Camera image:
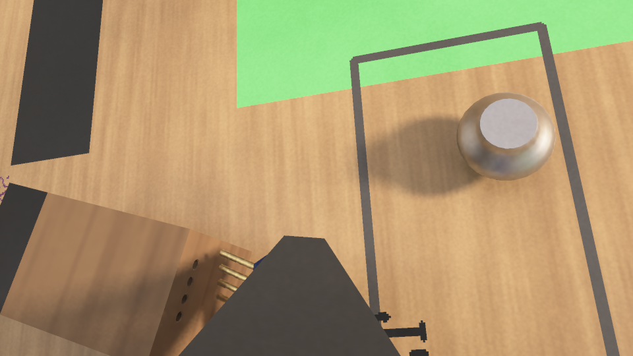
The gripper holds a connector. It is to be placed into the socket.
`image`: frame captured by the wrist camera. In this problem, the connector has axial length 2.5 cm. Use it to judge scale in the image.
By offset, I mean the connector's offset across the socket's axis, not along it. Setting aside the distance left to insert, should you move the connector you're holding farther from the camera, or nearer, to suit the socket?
Nearer
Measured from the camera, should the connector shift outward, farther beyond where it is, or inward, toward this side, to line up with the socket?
Inward
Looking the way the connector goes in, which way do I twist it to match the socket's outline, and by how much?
Clockwise, 33°
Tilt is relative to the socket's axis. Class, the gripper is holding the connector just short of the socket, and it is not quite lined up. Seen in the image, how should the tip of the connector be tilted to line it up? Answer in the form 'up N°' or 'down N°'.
down 7°
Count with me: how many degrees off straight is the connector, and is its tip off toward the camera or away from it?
3 degrees, away from the camera.
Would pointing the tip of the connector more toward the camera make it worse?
No
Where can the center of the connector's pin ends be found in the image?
(219, 274)
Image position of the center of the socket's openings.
(187, 290)
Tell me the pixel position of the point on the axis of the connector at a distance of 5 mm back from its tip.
(239, 283)
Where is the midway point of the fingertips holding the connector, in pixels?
(300, 292)
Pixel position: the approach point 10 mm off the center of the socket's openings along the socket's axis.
(231, 303)
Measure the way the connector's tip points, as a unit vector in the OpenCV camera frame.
[-0.87, -0.28, 0.40]
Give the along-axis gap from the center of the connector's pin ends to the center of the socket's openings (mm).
4.0 mm
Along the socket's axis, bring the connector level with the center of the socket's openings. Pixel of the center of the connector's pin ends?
(203, 269)
